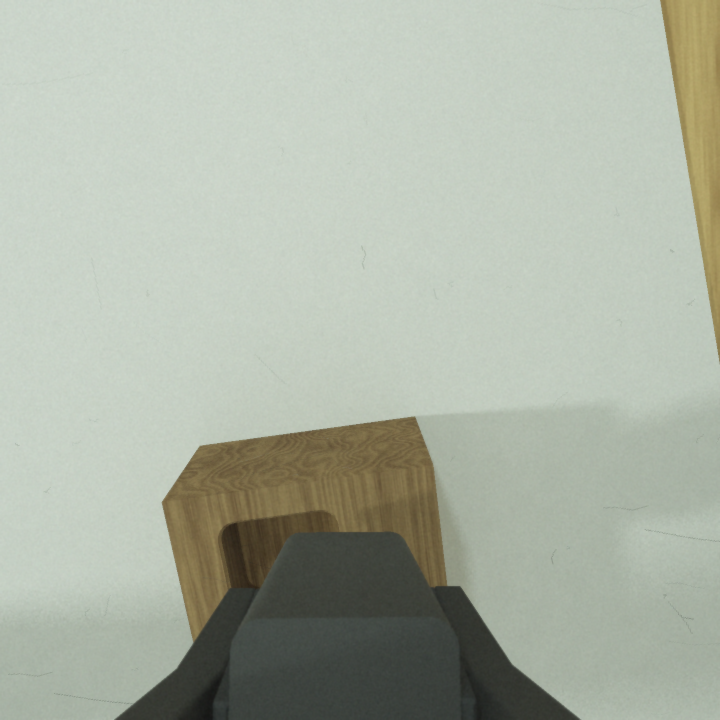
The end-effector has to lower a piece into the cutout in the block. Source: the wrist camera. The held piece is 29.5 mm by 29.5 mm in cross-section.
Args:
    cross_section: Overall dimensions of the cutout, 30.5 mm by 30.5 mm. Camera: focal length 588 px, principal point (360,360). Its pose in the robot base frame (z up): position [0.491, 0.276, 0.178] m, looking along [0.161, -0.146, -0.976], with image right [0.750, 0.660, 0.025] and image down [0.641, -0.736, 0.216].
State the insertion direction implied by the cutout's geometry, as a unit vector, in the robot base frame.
[0.00, 0.00, -1.00]

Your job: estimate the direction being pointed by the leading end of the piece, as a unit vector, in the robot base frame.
[0.22, -0.25, -0.94]

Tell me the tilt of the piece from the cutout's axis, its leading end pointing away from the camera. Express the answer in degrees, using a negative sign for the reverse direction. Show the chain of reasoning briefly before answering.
If it were straight, the piece would be seen about 34° from end-on
It's seen about 15° from end-on
Its rear end leans 34 - 15 = 19° nearer to the camera, so its leading end points further from the camera
Answer: 19

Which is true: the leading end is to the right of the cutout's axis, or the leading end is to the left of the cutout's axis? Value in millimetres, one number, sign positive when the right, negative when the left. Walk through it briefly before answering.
Leading end at (345,596), cutout at (286,571)
Gap along the axis ≈ 15.1 mm
Pushed straight in, it lands at (345,561)
Its miss has a component of 58.0 px to the right
Scale that way ≈ 3.84 px/mm
Offset = 58.0 / 3.84 = 15.1 mm
Answer: 15.1

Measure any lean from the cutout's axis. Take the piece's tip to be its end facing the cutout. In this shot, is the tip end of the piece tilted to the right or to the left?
It's tilted to the right.

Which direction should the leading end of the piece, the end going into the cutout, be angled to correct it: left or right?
left

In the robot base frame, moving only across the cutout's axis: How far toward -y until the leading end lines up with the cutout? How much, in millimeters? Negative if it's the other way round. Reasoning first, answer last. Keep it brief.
Move to the right ≈ -15.1 mm, along [0.81, 0.59, 0.00]
Move further from the camera ≈ 4.2 mm, along [0.59, -0.81, 0.00]
y: -15.1 × 0.59 + 4.2 × -0.81 = -12.3 mm
Answer: 12.3

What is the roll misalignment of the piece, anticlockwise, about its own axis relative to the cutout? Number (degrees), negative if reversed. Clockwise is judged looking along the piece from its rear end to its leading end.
-8

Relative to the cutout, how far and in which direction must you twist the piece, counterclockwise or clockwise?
Twist it 8° counterclockwise.

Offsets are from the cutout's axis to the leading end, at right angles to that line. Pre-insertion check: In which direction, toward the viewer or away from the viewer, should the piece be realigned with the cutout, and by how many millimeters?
Away from the viewer, 4.2 mm

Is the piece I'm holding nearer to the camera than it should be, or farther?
It's nearer than it should be.

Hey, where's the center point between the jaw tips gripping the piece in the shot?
(345,629)

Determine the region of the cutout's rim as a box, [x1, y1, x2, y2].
[217, 510, 352, 630]

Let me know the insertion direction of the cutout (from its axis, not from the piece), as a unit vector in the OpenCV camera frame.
[-0.02, -0.22, 0.98]

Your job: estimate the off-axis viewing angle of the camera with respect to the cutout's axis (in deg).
33°

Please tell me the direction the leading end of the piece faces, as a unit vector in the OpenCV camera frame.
[-0.02, 0.12, 0.99]

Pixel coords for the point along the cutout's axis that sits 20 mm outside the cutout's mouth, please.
(277,621)
